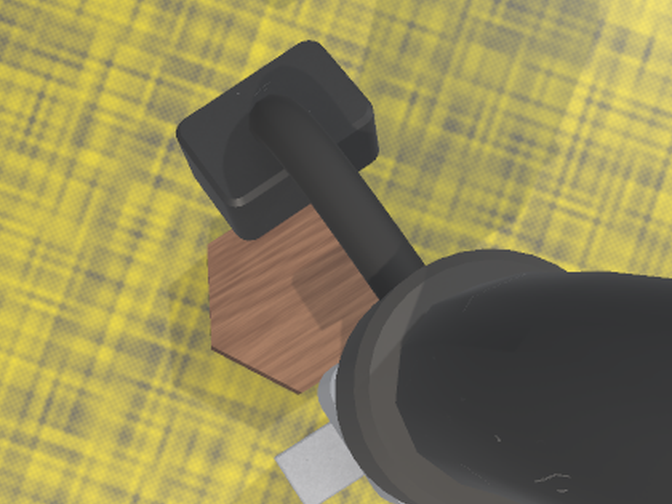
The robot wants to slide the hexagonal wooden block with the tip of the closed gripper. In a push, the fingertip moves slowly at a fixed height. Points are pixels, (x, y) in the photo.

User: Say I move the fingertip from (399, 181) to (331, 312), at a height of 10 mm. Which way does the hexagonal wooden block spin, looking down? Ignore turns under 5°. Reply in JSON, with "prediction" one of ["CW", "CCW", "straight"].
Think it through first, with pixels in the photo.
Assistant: In the photo, it goes mostly down.
The center of mass is at (295, 294).
The push's line passes right of the center of mass.
Pushing down, right of the center of mass, turns it clockwise.
Answer: {"prediction": "CW"}
